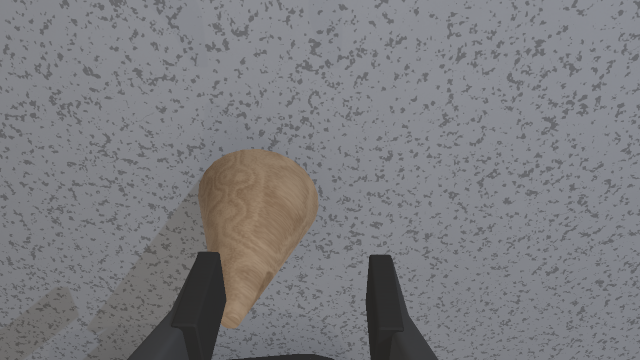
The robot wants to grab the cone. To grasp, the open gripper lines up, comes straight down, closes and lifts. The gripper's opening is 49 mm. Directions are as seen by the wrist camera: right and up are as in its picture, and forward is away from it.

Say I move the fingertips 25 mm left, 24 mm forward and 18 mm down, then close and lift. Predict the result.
It's held firmly, and lifts cleanly.

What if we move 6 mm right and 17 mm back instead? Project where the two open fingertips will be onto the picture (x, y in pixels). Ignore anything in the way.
(231, 289) and (393, 291)

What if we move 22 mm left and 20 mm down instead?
(159, 335) and (302, 338)

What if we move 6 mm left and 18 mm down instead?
(205, 329) and (348, 332)

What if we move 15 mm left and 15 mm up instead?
(181, 233) and (324, 235)
